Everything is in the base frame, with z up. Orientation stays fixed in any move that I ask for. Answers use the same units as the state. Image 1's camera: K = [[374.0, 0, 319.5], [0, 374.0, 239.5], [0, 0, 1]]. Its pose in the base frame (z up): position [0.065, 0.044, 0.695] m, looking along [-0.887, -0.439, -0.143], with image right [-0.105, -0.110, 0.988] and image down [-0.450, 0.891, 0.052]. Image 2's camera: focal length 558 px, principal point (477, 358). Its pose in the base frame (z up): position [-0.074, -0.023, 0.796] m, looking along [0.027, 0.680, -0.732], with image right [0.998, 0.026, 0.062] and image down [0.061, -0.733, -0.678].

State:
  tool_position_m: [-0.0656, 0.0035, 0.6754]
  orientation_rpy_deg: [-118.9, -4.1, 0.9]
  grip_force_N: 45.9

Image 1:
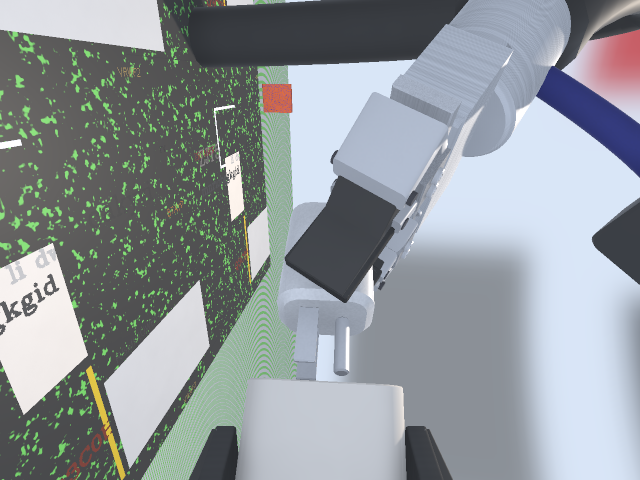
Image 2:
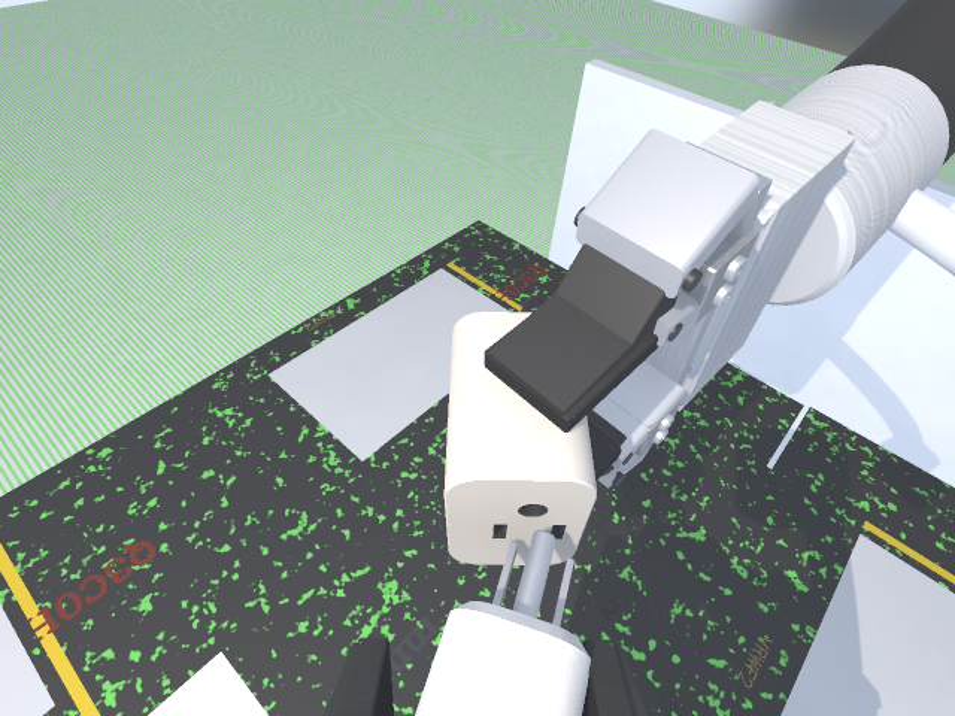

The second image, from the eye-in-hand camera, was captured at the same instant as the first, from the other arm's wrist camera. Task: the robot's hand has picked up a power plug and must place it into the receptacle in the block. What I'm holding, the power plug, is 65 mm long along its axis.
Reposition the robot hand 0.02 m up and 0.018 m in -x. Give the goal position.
[-0.0836, 0.0035, 0.6954]

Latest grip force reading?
45.9 N

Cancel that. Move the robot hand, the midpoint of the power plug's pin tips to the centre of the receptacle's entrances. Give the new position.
[-0.0689, 0.0064, 0.6799]
